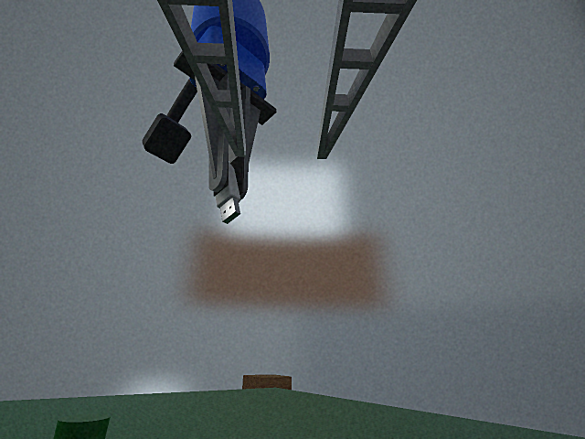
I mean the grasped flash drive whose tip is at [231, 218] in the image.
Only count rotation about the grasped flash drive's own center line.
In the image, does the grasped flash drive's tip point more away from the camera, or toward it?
Toward

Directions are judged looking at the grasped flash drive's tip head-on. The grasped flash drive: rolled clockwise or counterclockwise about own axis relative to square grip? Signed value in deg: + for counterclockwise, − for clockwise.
-7.5
